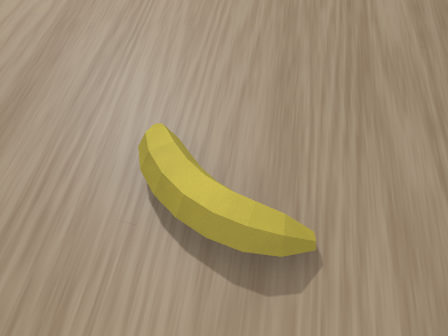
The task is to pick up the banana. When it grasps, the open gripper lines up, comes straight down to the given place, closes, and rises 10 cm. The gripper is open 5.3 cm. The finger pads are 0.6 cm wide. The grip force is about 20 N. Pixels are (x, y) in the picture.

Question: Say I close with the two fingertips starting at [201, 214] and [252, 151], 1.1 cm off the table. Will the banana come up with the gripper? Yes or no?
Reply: No
